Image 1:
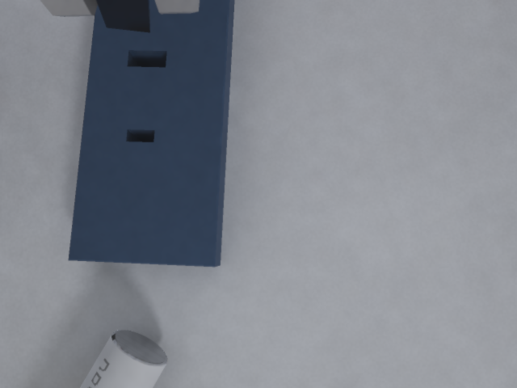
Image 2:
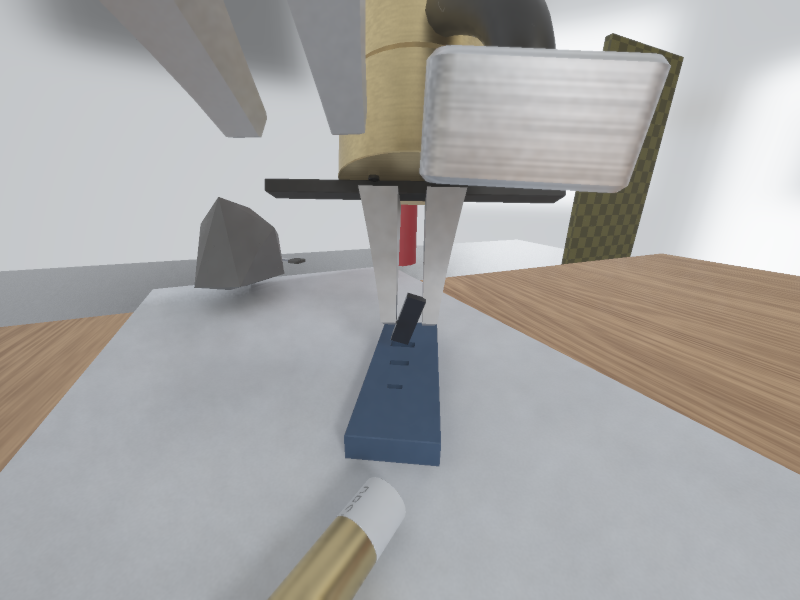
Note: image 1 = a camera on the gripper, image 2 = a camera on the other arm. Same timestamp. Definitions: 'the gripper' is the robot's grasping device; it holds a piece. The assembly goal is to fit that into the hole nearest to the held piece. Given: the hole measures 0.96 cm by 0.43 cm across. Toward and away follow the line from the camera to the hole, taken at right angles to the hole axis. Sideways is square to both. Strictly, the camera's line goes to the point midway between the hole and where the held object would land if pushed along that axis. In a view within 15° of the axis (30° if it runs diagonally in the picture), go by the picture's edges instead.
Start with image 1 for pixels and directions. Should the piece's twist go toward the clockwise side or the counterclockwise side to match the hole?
clockwise

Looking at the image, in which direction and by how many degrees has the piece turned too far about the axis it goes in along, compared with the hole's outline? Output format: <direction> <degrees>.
counterclockwise 2.8

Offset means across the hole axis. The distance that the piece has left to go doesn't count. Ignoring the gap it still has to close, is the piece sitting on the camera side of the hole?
No

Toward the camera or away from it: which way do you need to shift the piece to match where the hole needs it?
Toward

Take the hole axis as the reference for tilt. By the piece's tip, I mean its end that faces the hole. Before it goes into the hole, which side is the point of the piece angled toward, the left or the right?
It's angled toward the left.

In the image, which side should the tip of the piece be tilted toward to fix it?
Right

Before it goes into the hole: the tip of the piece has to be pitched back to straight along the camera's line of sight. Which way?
Toward the lens

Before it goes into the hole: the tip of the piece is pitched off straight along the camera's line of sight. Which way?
Away from the lens
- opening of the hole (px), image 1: (147, 58)
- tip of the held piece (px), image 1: (128, 21)
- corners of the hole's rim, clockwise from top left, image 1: (128, 50), (166, 51), (165, 67), (127, 66)
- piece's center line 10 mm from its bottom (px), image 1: (124, 1)
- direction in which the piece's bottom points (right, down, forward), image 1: [-0.26, -0.12, 0.96]
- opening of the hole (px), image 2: (399, 362)
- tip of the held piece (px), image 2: (399, 340)
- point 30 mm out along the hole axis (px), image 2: (400, 307)
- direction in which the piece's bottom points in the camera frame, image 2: [-0.29, 0.78, 0.55]
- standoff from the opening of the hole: 12 mm
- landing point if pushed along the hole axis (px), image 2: (399, 361)
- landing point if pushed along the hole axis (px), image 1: (146, 52)
